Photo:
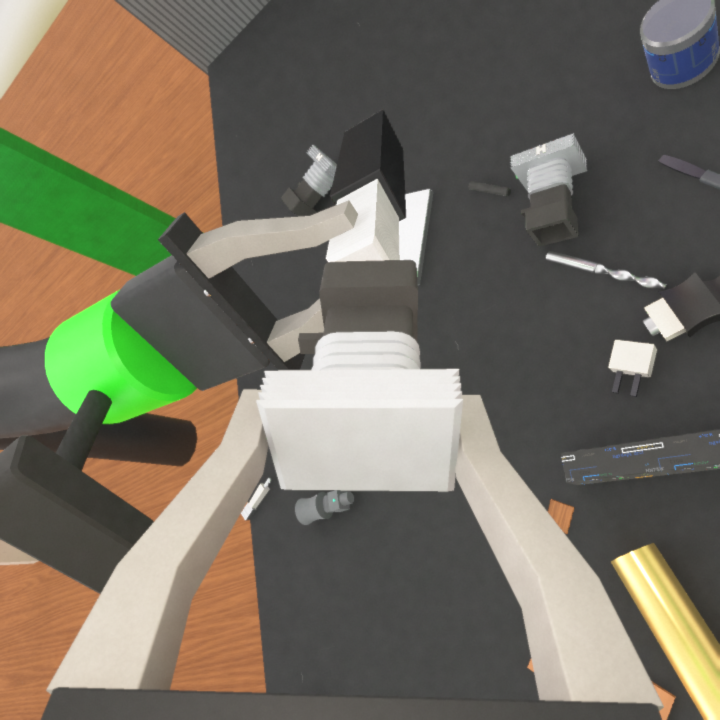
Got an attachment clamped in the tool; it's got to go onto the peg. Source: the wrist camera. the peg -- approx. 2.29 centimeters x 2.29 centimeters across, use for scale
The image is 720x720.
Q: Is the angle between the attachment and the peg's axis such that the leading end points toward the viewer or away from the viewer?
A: Toward
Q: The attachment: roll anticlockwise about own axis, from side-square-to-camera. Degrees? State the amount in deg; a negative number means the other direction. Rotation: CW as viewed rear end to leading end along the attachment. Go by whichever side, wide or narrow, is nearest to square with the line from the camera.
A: 6
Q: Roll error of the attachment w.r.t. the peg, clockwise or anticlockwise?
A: Clockwise
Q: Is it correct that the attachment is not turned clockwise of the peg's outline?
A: No
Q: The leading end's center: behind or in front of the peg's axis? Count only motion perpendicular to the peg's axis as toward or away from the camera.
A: In front
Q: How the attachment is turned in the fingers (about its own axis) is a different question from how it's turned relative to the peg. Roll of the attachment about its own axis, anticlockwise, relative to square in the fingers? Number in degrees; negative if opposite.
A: 4
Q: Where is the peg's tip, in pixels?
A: [363, 270]
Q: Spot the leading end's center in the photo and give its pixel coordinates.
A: [372, 298]
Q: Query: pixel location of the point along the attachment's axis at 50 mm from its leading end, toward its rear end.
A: [365, 395]
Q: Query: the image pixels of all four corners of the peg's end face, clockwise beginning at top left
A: [332, 262], [372, 242], [393, 279], [355, 296]
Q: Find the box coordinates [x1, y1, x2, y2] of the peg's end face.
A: [332, 242, 393, 296]
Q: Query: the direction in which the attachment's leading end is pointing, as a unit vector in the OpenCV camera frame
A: [0.05, -0.67, 0.74]
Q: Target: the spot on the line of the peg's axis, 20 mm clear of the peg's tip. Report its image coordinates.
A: [361, 297]
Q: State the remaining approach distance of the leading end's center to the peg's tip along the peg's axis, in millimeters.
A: 27.3 mm
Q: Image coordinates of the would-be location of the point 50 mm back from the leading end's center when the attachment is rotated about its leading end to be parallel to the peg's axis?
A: [367, 391]
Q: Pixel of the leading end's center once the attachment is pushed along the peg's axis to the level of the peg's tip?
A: [374, 261]
